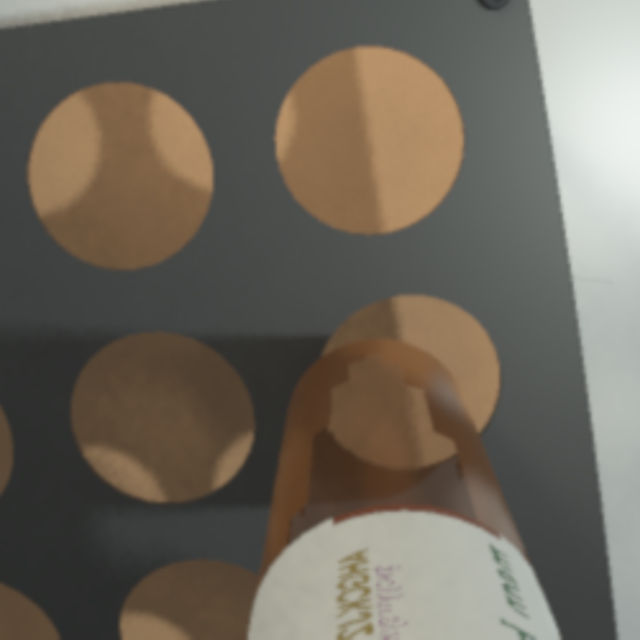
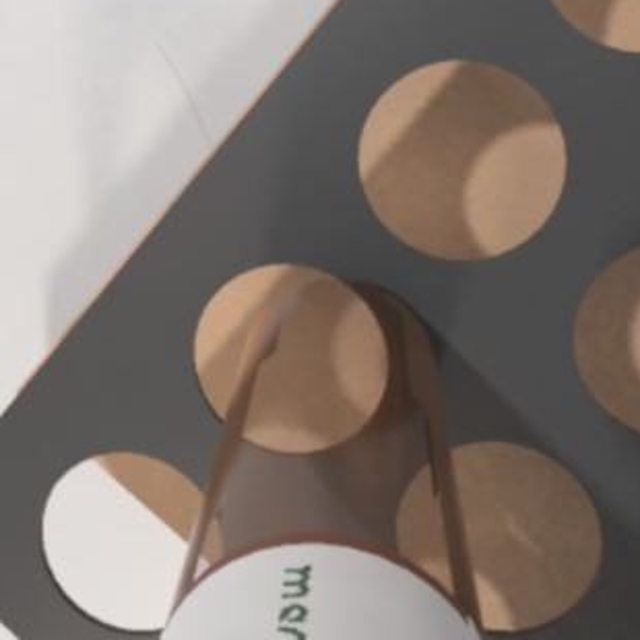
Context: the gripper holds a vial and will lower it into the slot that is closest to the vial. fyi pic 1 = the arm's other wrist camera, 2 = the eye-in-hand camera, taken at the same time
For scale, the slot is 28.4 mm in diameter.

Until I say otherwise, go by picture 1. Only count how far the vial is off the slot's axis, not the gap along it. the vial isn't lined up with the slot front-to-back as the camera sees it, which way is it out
back, away from the camera
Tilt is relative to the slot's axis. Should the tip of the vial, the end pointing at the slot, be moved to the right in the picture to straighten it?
No
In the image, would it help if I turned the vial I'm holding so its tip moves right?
No
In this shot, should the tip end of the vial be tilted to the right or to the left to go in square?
It should be tilted to the left.
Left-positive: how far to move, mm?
-6.5 mm
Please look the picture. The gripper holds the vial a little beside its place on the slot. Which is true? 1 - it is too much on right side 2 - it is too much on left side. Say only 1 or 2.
2
